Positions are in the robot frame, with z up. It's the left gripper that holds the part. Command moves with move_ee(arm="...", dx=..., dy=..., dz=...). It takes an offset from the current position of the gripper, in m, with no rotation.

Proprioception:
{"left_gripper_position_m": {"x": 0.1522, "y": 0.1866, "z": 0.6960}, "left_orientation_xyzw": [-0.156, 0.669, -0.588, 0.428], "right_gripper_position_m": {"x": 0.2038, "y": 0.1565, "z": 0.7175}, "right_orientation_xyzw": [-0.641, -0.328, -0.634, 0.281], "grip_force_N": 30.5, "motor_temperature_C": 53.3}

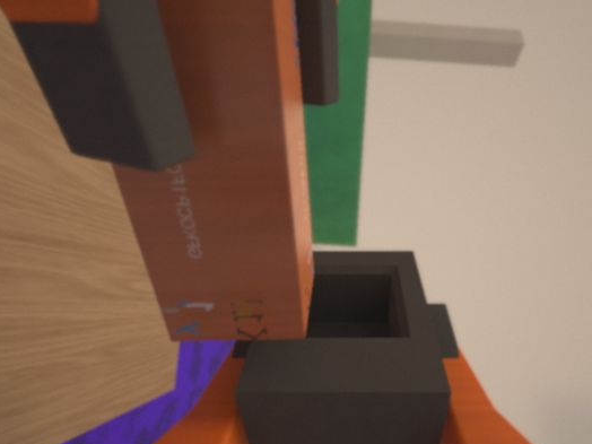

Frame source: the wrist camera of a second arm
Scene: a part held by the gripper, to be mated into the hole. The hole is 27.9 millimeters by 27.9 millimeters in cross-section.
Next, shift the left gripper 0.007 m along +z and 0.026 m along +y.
move_ee(arm="left", dx=0.0000, dy=0.0260, dz=0.0070)
